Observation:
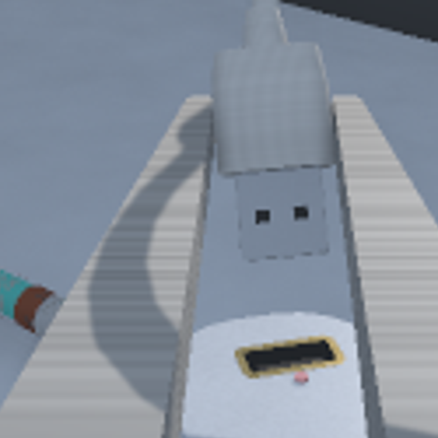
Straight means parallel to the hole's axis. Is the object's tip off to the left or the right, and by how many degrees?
The right, 8°

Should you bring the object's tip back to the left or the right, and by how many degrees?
The left, 8°

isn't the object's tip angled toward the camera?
yes

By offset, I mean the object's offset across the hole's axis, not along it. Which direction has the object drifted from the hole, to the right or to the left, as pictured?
It has drifted to the left.

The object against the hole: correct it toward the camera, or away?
toward the camera

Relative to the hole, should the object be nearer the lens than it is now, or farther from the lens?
Nearer
